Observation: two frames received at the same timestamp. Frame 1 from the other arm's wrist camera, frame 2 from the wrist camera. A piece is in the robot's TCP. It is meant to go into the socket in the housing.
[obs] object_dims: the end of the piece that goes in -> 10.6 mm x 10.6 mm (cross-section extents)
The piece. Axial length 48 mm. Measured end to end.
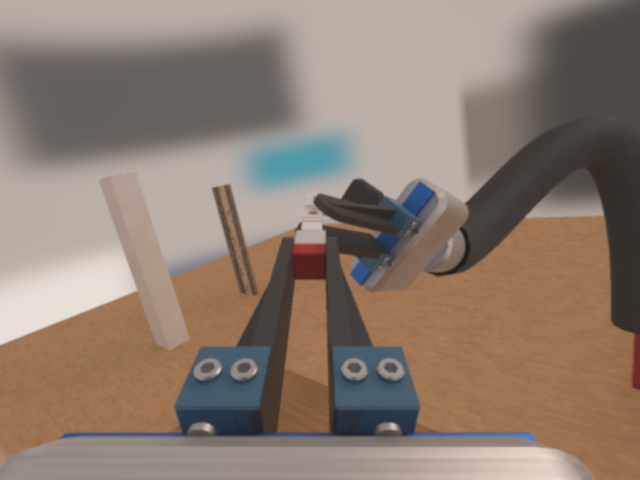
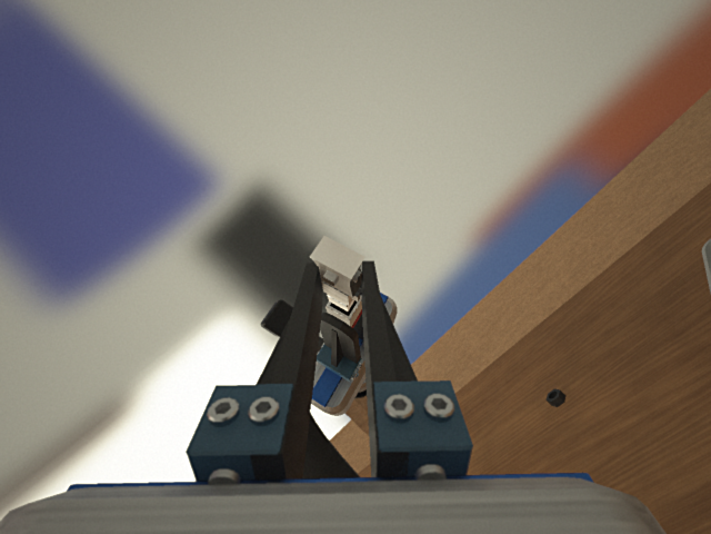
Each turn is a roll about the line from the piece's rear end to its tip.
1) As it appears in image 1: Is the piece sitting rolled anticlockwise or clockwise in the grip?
anticlockwise
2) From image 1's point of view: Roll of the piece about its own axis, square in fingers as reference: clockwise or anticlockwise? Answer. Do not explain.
anticlockwise
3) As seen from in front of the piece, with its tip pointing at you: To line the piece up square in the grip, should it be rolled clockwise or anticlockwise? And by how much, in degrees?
31 degrees clockwise
